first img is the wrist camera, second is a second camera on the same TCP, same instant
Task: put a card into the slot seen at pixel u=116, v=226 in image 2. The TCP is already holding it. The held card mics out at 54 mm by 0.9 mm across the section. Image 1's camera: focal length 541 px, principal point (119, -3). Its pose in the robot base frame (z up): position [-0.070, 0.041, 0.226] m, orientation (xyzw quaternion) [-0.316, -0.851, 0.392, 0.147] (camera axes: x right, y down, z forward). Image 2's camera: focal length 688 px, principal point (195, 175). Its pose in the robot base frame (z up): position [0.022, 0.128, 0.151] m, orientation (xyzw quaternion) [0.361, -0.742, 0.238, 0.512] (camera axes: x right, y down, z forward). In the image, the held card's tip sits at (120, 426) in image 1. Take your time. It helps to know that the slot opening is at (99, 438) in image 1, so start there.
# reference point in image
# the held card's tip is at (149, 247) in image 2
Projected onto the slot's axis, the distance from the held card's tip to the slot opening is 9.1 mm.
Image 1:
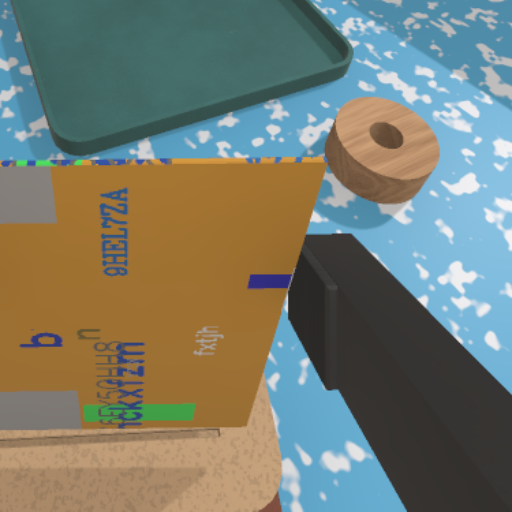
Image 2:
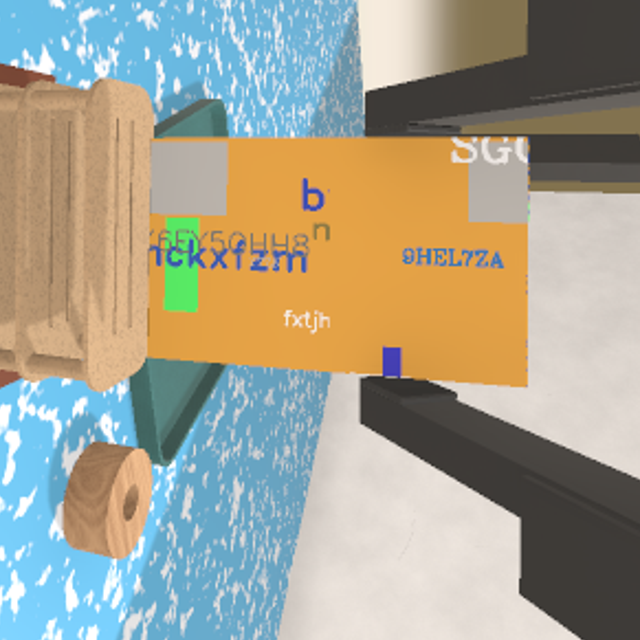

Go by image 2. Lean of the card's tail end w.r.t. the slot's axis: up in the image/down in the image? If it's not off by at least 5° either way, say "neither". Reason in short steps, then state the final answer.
Tip at (149, 247)
50 mm back along its center line: (357, 255)
If it were straight, that would be at (354, 259)
The difference has a component of 4.1 px up in the image
At about 4.47 px/mm, that's 4.1 / 4.47 = 0.9 mm
Its tail end leans asin(0.9 / 50) = 1° that way, so its tip points down in the image
Answer: neither
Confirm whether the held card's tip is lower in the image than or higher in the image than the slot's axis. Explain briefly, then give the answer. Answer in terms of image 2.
Tip at (149, 247), slot at (116, 226)
Gap along the axis ≈ 9.1 mm
Pushed straight in, it lands at (116, 245)
Its miss has a component of 19.1 px down in the image
Scale that way ≈ 3.99 px/mm
Offset = 19.1 / 3.99 = 4.8 mm
Answer: Lower
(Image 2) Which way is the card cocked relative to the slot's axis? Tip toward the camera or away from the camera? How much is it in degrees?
Toward, 7°
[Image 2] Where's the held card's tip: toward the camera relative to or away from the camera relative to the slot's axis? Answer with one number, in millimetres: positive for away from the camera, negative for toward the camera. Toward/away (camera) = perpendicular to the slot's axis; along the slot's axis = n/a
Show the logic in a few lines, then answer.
Tip at (149, 247), slot at (116, 226)
Gap along the axis ≈ 9.1 mm
Pushed straight in, it lands at (116, 245)
Its miss has a component of 1.3 px away from the camera
Scale that way ≈ 1.85 px/mm
Offset = 1.3 / 1.85 = 0.7 mm
Answer: 0.7
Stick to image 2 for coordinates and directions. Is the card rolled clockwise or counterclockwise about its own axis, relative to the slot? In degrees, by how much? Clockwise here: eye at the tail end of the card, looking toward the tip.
Clockwise, 2°
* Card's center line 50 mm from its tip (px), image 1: (118, 306)
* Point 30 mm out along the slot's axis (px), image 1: (95, 401)
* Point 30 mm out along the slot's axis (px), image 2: (229, 231)
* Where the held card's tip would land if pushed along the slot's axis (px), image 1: (120, 436)
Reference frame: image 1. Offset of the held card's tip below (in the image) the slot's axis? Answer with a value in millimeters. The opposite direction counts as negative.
-0.3
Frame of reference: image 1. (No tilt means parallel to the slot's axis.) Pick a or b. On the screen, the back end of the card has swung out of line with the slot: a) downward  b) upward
b
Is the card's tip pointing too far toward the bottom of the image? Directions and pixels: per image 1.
Yes
